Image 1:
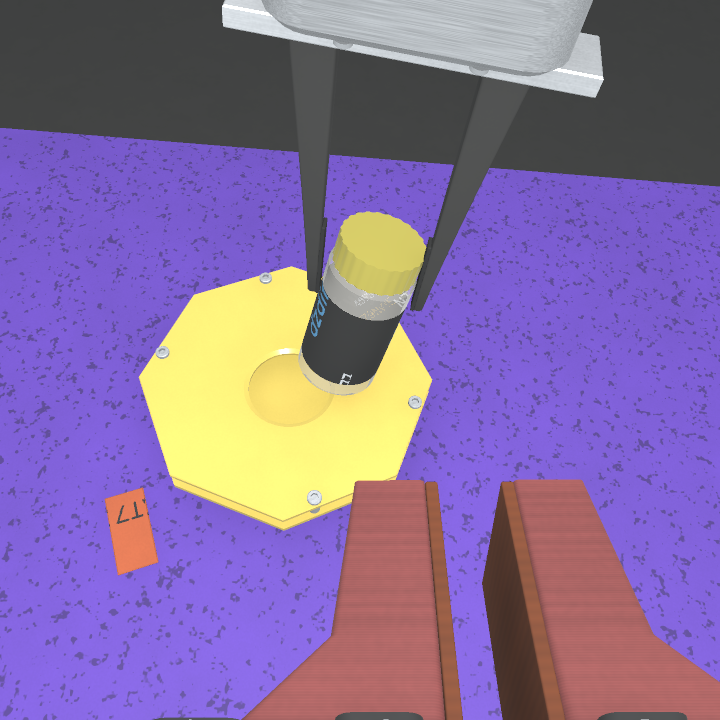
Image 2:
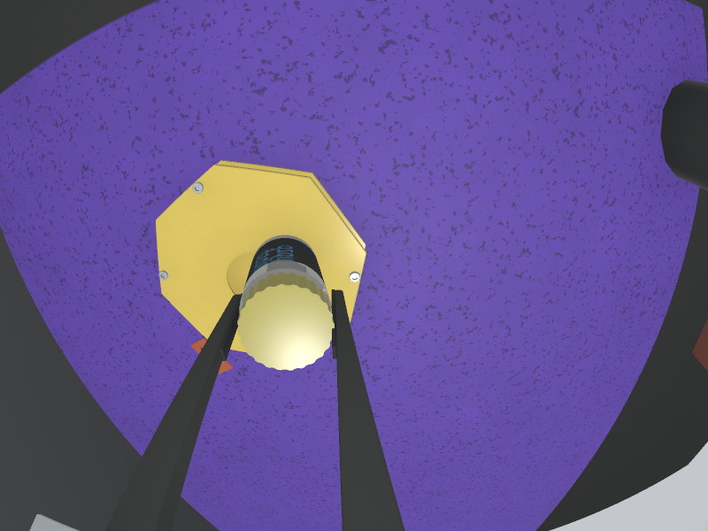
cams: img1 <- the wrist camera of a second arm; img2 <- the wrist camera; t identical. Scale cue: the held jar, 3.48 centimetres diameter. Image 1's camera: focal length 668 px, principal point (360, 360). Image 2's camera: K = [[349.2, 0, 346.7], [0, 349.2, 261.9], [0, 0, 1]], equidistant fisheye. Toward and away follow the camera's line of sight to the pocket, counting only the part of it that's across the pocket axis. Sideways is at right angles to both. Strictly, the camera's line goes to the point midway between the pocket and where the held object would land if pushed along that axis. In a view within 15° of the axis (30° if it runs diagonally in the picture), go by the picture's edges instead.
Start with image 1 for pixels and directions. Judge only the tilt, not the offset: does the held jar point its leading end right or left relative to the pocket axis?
Left

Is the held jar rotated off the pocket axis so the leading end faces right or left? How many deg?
Left, 12°

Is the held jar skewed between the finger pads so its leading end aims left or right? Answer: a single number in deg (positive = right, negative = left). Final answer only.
-8

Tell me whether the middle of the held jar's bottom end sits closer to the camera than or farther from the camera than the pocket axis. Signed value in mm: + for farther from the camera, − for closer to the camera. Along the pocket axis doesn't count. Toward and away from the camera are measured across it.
8

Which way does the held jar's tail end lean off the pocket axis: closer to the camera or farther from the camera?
Farther

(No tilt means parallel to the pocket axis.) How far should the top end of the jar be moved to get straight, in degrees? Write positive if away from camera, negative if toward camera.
-8°
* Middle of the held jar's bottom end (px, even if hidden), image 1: (335, 366)
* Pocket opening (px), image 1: (289, 386)
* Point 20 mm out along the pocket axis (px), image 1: (288, 362)
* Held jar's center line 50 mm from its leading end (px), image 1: (366, 286)
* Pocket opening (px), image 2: (256, 281)
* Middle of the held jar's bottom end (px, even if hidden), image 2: (284, 266)
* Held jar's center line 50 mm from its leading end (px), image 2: (285, 303)
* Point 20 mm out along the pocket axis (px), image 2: (248, 301)
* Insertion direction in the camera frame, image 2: [0.00, -0.46, 0.89]
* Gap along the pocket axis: 4 mm
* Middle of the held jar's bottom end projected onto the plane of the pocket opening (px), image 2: (286, 262)
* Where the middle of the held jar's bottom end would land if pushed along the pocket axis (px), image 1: (335, 371)
